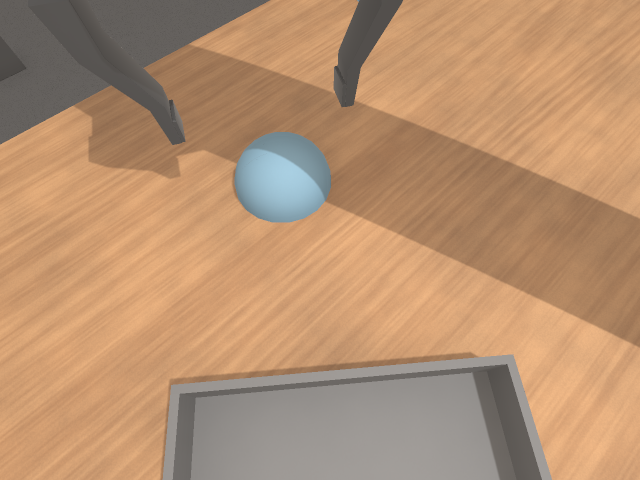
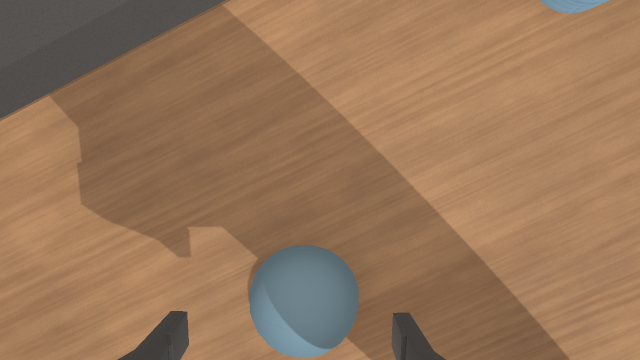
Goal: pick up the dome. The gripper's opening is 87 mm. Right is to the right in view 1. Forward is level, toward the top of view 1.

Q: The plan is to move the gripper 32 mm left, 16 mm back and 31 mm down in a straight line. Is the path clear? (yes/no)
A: no
